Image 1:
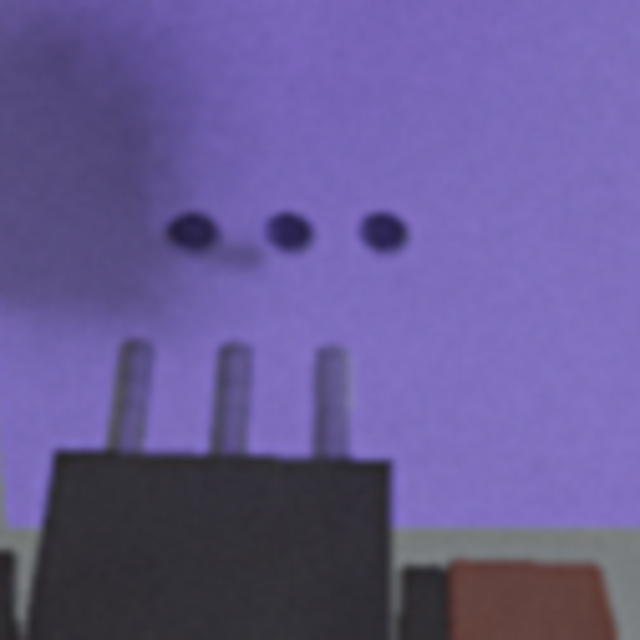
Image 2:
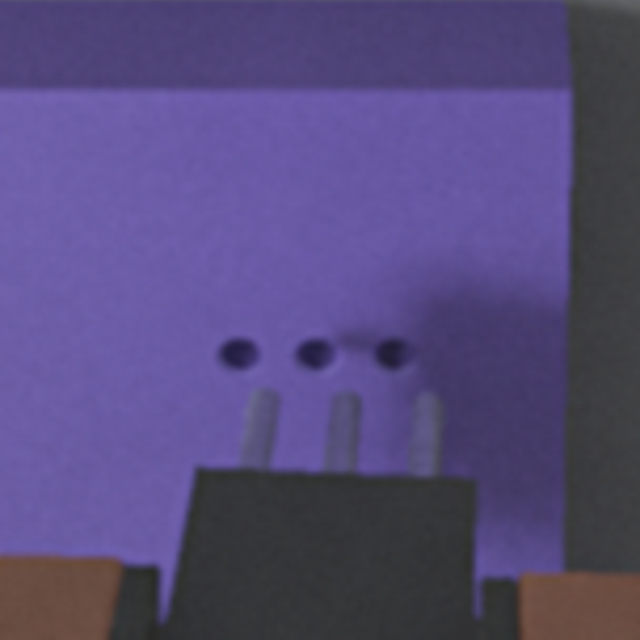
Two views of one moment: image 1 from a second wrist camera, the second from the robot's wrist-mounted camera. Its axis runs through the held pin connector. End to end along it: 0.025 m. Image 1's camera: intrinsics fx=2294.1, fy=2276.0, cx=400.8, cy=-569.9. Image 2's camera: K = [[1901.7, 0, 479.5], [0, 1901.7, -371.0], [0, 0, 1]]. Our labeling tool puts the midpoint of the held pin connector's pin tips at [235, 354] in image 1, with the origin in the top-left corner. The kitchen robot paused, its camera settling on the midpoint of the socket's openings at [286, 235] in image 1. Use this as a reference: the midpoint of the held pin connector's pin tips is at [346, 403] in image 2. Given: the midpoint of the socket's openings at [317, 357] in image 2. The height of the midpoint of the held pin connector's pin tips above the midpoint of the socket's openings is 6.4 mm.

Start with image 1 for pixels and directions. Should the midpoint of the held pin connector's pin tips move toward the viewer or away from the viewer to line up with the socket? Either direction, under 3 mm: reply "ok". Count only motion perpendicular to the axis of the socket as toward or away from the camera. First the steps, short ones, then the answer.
Image 1: tip at [235, 354], socket at [286, 235]
Image 2: tip at [346, 403], socket at [317, 357]
Let g be the gap along the axis, d the offset away from image 1's camera, and s the offset to the right in image 1
s ≈ -2.2 mm
In image 1 it looks 6.0 mm out along the axis: 0.65 g + 0.76 d + 0.01 s = 6.0
In image 2 it looks 2.5 mm out along the axis: 0.68 g - 0.74 d + 0.02 s = 2.5
Solving: g = 6.4 mm, d = 2.4 mm
Final answer: ok
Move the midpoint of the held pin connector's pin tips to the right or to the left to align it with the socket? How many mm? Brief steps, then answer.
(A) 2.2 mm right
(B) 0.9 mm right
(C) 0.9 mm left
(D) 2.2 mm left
Tip at [235, 354], socket at [286, 235]
Gap along the axis ≈ 6.4 mm
Pushed straight in, it lands at [243, 268]
Its miss has a component of 40.3 px to the left
Scale that way ≈ 18.45 px/mm
Offset = 40.3 / 18.45 = 2.2 mm
Final answer: A
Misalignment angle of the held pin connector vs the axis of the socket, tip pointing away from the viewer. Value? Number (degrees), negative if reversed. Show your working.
Tip at [235, 354]
10 mm back along its center line: [221, 515]
If it were straight, that would be at [220, 508]
The difference has a component of 6.9 px away from the viewer
At about 15.74 px/mm, that's 6.9 / 15.74 = 0.4 mm
Its back end leans asin(0.4 / 10) = 2° that way, so its tip points toward the viewer
Final answer: -2
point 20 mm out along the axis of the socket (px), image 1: [265, 534]
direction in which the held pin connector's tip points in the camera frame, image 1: [0.00, -0.40, 0.91]
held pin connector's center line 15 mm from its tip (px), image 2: [326, 595]
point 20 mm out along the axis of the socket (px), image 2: [288, 613]
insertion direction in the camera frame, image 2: [0.00, -0.36, 0.93]
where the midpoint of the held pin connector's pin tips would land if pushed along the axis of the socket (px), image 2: [352, 330]
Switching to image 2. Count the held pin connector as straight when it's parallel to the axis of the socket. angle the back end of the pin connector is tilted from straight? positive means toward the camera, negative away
+2°
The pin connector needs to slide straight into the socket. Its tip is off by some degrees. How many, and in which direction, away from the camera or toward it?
2 degrees, away from the camera.
